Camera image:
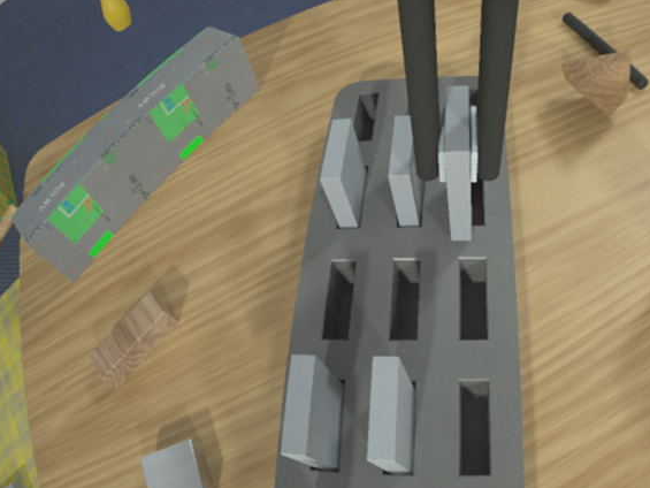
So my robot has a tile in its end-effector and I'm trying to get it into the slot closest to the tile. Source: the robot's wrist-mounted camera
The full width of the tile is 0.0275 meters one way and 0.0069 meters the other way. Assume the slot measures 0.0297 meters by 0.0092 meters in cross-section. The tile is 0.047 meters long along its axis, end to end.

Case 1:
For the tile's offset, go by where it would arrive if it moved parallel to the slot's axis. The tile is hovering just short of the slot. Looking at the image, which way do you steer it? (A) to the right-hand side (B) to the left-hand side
A
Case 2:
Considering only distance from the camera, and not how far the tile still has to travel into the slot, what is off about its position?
It is too close to the camera
